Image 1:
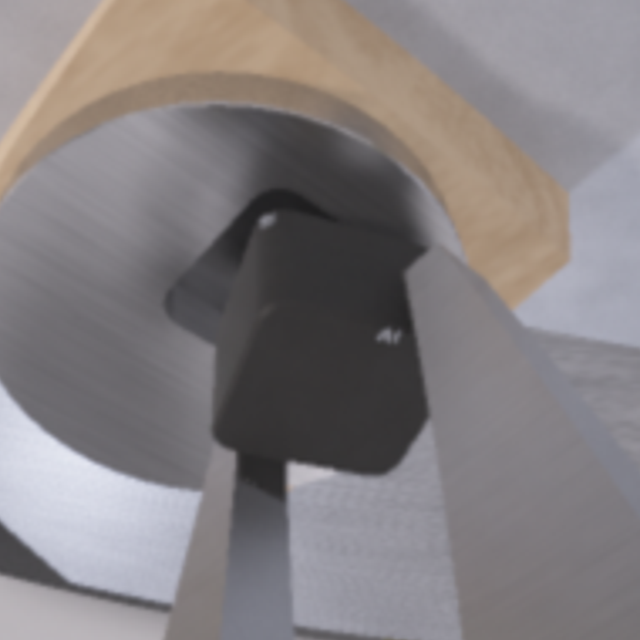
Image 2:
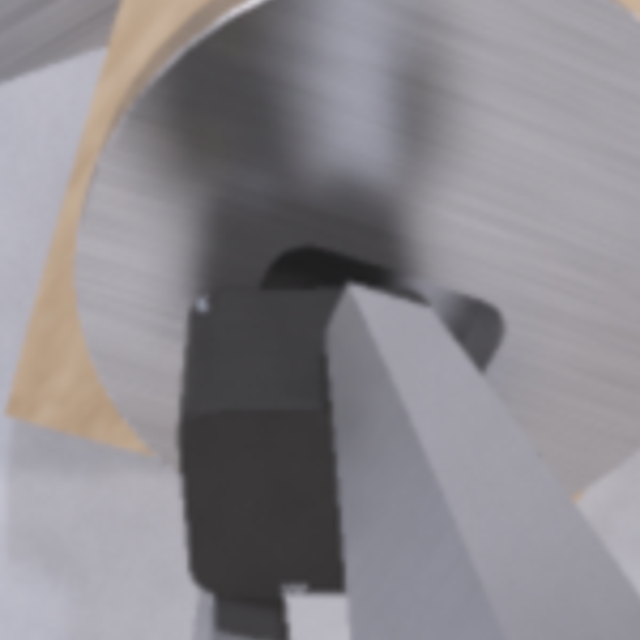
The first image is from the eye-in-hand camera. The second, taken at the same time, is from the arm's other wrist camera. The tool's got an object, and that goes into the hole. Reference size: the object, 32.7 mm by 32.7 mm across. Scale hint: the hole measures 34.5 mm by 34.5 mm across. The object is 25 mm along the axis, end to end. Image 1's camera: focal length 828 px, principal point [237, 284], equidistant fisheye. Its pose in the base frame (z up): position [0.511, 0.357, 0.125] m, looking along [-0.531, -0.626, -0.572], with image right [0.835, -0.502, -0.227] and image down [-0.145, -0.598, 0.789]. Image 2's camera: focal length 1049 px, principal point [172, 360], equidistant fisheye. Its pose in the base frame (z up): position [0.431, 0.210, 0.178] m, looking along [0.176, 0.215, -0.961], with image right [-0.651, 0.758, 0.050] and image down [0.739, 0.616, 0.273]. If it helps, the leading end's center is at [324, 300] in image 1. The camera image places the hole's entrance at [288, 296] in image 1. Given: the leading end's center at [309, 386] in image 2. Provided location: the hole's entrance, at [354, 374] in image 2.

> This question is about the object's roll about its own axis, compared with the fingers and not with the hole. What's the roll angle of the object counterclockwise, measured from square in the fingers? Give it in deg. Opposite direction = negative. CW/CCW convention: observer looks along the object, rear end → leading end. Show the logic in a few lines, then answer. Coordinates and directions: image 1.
Across its leading end, its midline runs from [238, 280] to [405, 320]
Square in the fingers, that would run from [254, 255] to [388, 341]
So it's rolled about 21° counterclockwise
So: 21
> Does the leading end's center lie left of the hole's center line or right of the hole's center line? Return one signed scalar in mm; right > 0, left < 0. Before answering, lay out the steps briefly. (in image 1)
Leading end at [324, 300], hole at [288, 296]
Gap along the axis ≈ 0.6 mm
Pushed straight in, it lands at [324, 298]
Its miss has a component of 36.0 px right
Scale that way ≈ 5.71 px/mm
Offset = 36.0 / 5.71 = 6.3 mm
So: 6.3
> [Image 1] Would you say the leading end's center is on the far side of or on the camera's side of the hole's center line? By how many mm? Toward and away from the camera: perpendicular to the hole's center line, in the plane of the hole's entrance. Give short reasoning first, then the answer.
Image 1: leading end at [324, 300], hole at [288, 296]
Image 2: leading end at [309, 386], hole at [354, 374]
Let g be the gap along the axis, d the offset away from image 1's camera, and s the offset to the right in image 1
s ≈ 6.3 mm
In image 1 it looks 1.1 mm out along the axis: 0.62 g + 0.79 d - 0.03 s = 1.1
In image 2 it looks 0.8 mm out along the axis: 0.6 g - 0.77 d + 0.21 s = 0.8
Solving: g = 0.6 mm, d = 1.2 mm
So: Far side, 1.2 mm
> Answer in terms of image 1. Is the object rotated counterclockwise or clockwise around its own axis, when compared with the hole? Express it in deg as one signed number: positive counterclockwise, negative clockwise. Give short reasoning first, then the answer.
Across its leading end, its midline runs from [238, 280] to [405, 320]
Matched to the hole, that would run from [254, 255] to [388, 341]
So it's rolled about 21° counterclockwise
So: 21
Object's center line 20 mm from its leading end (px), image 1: [333, 380]
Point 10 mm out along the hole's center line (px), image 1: [290, 334]
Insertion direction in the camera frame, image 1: [0.01, -0.61, 0.80]
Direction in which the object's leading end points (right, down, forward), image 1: [0.01, -0.61, 0.80]
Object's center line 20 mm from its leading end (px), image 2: [316, 484]
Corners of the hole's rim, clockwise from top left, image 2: [281, 234], [519, 311], [413, 491], [197, 433]
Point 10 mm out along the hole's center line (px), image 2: [360, 420]
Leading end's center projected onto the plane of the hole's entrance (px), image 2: [309, 384]
